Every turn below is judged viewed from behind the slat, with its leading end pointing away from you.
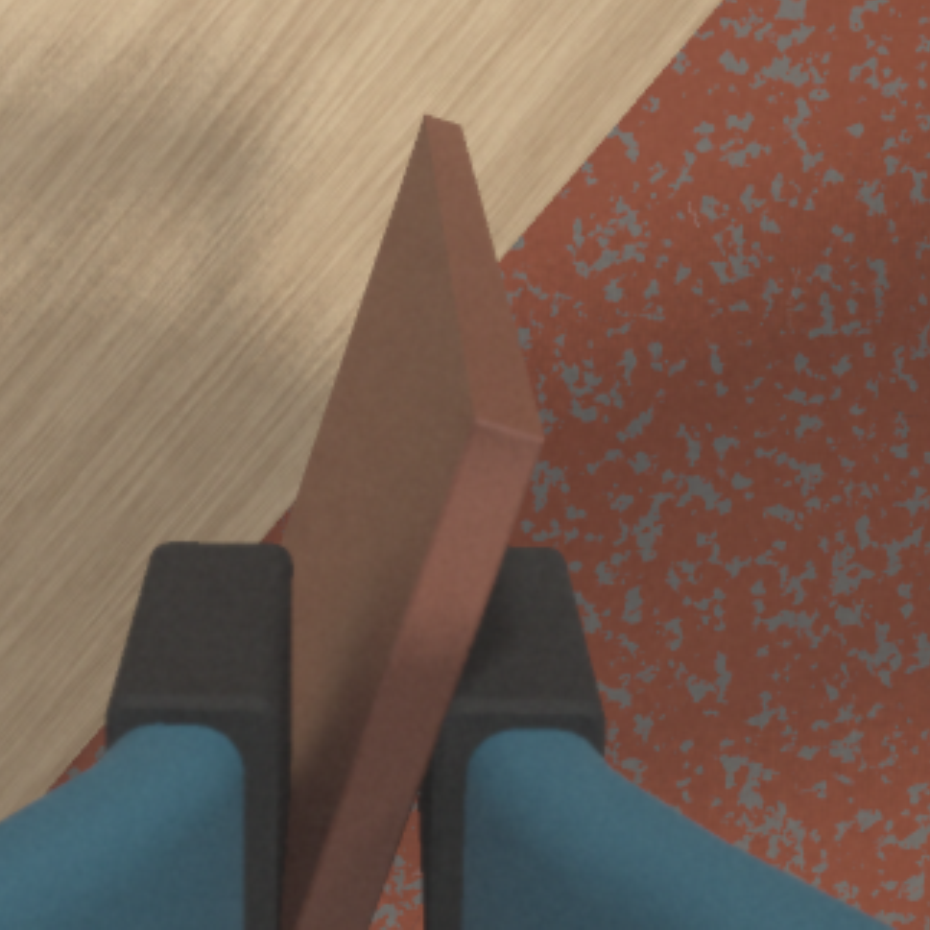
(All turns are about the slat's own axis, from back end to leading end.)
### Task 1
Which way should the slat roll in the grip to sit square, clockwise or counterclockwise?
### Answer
Counterclockwise
